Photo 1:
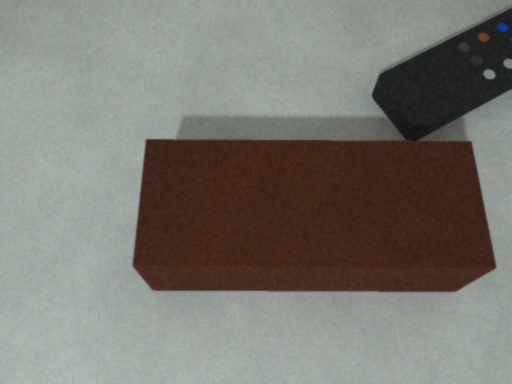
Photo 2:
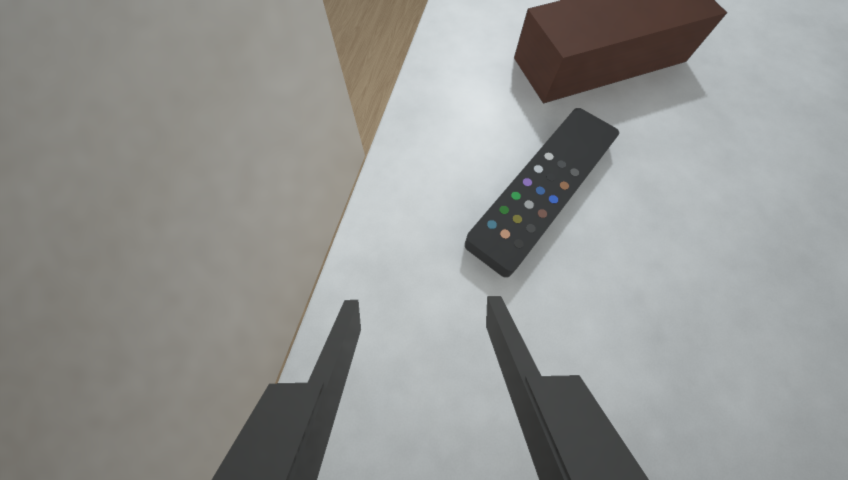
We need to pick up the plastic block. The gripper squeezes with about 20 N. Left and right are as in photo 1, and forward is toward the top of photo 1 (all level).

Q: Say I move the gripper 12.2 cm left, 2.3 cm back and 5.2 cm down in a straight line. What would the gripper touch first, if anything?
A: Nothing
